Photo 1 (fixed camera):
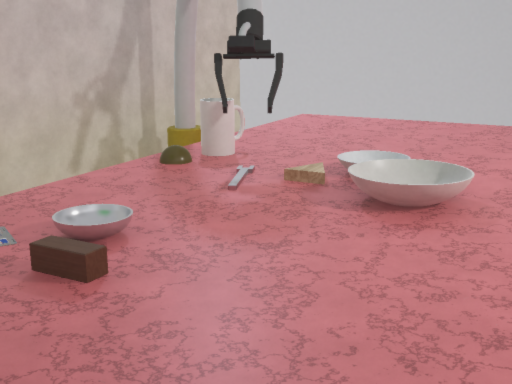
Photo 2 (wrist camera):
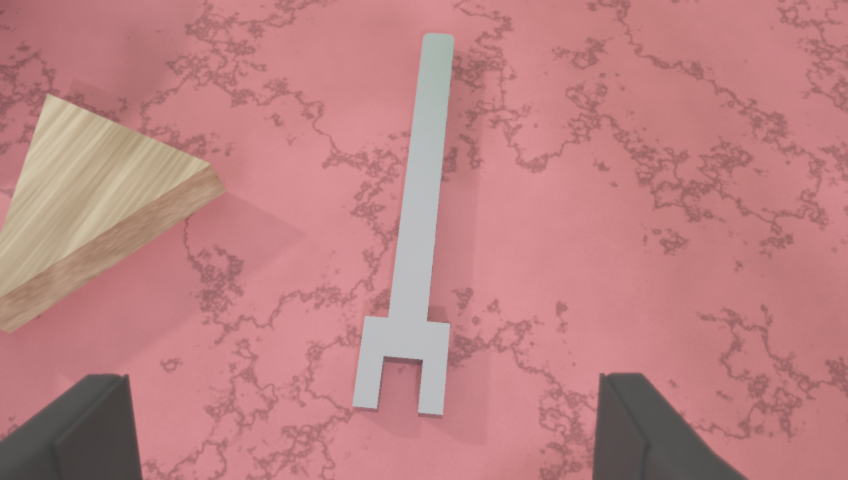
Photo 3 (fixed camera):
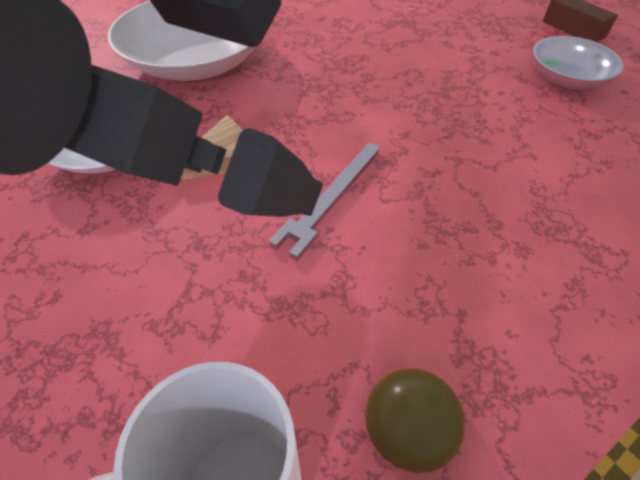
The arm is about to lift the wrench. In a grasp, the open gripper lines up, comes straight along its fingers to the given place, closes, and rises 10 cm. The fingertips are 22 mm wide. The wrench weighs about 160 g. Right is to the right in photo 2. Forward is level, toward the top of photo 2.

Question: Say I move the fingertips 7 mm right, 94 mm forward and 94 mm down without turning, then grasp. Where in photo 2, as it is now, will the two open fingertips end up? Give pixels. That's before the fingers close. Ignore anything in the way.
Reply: [314, 207] and [522, 207]

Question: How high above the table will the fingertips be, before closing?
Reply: 14 mm

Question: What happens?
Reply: It slips out as the fingers close.

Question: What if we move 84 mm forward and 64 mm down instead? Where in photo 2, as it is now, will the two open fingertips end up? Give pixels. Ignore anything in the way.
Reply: [274, 188] and [514, 188]

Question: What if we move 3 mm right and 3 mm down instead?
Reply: [160, 436] and [607, 435]

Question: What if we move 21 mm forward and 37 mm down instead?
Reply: [221, 364] and [545, 363]
